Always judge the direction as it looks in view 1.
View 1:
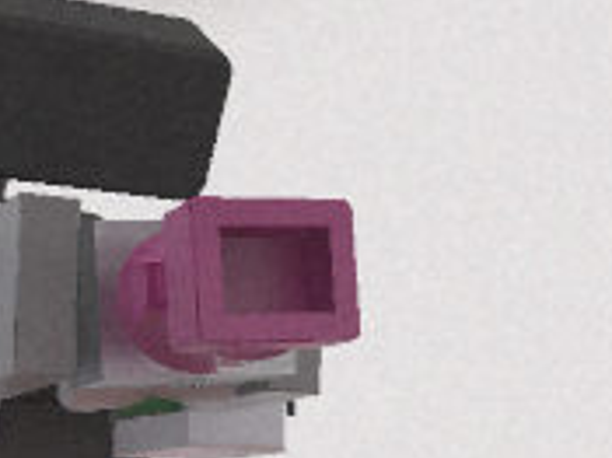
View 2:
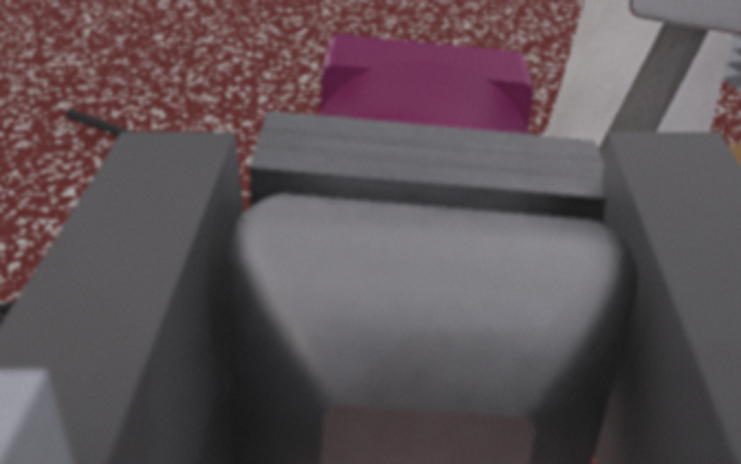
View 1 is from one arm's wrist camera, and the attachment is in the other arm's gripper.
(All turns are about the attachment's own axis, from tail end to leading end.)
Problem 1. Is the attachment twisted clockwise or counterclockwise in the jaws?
counterclockwise

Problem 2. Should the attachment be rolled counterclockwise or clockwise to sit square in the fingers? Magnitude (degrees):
clockwise, 5.7 degrees

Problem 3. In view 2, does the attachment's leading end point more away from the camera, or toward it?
away
